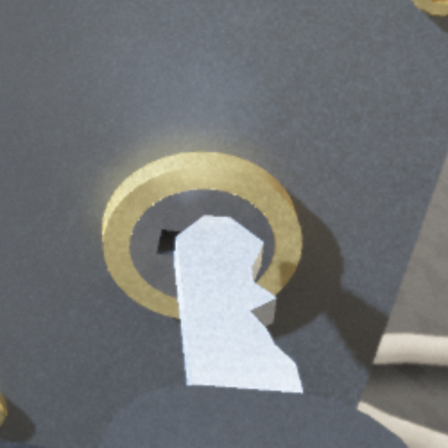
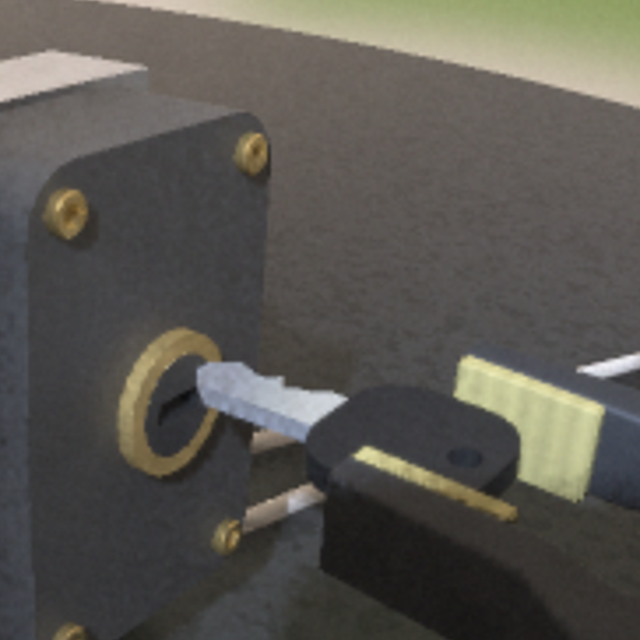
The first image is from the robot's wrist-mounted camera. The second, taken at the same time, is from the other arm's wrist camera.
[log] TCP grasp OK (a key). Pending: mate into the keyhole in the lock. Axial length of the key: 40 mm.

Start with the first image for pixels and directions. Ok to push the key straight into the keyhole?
Not yet. Tilt the key's rear end 2° farther from the camera, pivoting on its tip. Turn it 6° clockwise, as seen from its rear end. Move the key 1.6 mm left and 5.1 mm farther from the camera. Then slide it straight in.
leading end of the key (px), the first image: [216, 228]
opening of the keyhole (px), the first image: [201, 246]
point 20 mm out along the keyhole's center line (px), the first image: [235, 437]
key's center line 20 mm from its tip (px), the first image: [249, 422]
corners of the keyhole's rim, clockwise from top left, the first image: [161, 228], [247, 239], [241, 264], [156, 253]
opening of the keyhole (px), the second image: [179, 405]
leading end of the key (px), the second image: [203, 375]
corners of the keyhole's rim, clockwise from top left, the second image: [159, 405], [199, 384], [198, 405], [158, 427]
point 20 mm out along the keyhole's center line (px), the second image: [315, 459]
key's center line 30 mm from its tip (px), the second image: [419, 454]
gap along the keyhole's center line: 3.5 mm
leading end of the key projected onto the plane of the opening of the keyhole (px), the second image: [180, 366]
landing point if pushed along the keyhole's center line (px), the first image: [210, 201]
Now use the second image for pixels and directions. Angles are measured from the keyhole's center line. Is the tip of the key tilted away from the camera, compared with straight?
Yes
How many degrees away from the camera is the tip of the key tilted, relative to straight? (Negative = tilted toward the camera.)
2°
